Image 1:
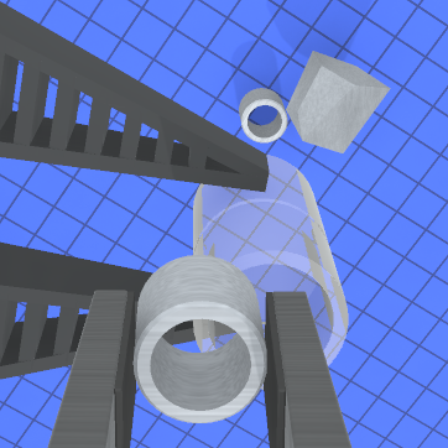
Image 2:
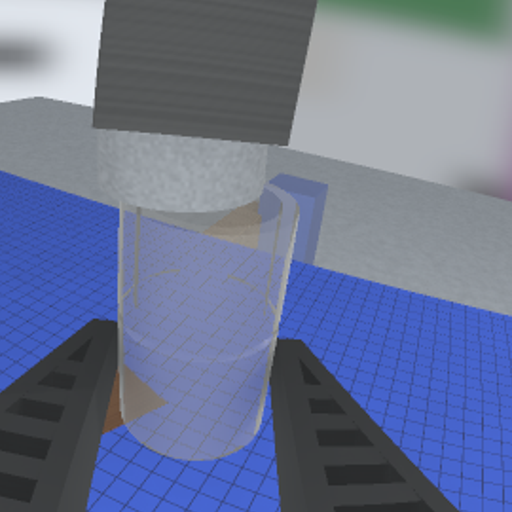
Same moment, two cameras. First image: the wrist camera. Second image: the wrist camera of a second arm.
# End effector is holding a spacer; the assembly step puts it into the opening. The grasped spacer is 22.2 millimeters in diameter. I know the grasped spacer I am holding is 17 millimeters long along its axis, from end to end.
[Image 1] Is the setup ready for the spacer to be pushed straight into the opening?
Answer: No. Swing the spacer's rear end 2° further from the camera, pivoting on its leading end. Shift the spacer 13 mm to the right and 8 mm further from the camera. Then guide it straight in.
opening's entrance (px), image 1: (270, 321)
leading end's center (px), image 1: (198, 311)
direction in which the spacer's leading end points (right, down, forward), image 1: [-0.02, -0.19, 0.98]
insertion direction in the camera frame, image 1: [0.00, -0.22, 0.97]
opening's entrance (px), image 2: (210, 196)
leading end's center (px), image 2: (180, 180)
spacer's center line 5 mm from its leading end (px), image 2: (182, 144)
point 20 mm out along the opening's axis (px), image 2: (225, 76)
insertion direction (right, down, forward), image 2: [-0.15, 0.93, 0.32]
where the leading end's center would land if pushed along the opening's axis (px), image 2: (176, 230)
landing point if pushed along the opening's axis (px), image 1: (197, 290)

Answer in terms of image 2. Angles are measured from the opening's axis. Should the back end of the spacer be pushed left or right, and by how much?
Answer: Right, 2°

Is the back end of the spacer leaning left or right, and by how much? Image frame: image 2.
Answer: Left, 2°

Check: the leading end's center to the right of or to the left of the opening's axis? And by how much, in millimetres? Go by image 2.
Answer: left, 5 mm

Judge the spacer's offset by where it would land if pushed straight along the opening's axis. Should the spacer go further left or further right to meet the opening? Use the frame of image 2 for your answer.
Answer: right
